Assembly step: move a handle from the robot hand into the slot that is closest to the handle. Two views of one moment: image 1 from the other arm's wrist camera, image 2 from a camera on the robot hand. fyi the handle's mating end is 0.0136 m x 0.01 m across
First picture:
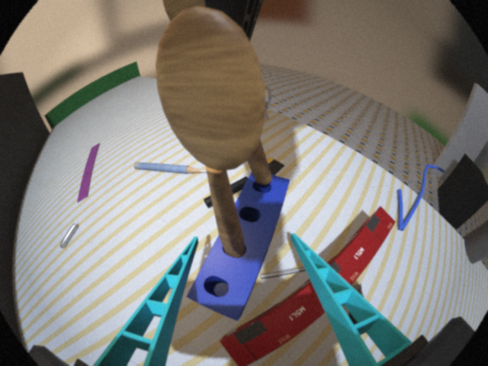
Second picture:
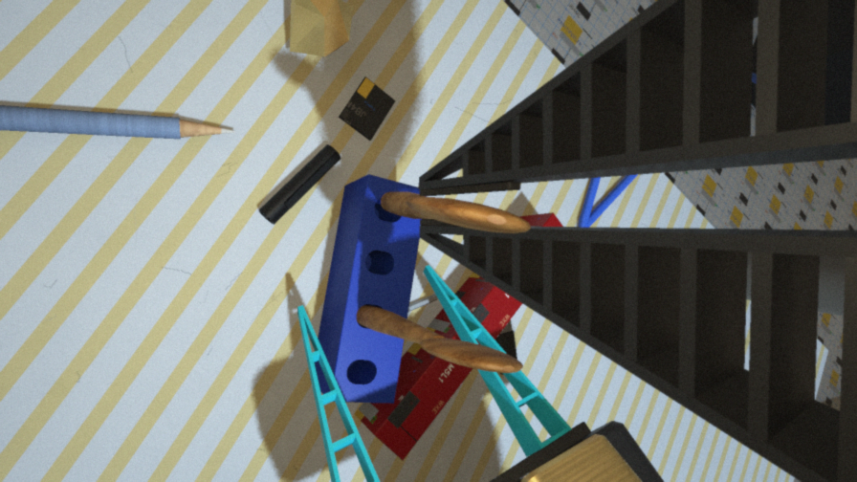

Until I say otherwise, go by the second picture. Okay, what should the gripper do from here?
Swing the handle's tail end 3° toward the top of the picture and 16° further from the camera, pivoting on its leading end. Move the handle 0.0031 m toward the bottom of the picture and 0.0025 m nearer to the camera. Then slide it straight in.
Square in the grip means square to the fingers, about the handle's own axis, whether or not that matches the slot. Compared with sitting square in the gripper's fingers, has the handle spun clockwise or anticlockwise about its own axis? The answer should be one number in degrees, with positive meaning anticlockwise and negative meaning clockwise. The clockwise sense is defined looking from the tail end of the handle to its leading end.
-12
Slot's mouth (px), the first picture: (261, 186)
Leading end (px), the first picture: (264, 181)
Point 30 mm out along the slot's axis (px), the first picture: (264, 157)
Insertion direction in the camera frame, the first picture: [0.03, 0.65, 0.76]
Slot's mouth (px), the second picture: (388, 209)
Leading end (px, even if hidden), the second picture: (393, 202)
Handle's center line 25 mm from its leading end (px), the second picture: (400, 203)
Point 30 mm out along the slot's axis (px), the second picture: (413, 204)
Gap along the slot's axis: 0.0021 m
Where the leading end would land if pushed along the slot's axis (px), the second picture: (391, 202)
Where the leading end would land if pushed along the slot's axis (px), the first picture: (264, 183)
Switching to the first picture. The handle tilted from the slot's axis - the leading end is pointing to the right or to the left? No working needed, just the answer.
Right
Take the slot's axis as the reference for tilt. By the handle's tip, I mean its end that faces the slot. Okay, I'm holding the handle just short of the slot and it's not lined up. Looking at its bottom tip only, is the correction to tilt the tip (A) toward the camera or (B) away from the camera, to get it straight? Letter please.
A
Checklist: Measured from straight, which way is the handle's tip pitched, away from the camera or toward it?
The tip is pitched 7° away from the camera.
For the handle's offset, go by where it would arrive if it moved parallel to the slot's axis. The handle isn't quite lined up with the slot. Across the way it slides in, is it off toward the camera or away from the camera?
away
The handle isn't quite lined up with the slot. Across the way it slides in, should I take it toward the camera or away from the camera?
toward
